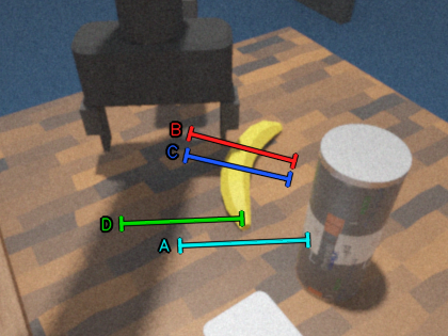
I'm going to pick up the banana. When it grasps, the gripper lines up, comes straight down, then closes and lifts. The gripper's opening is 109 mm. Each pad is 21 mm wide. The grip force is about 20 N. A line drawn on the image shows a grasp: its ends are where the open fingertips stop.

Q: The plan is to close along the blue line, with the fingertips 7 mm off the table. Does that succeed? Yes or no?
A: Yes
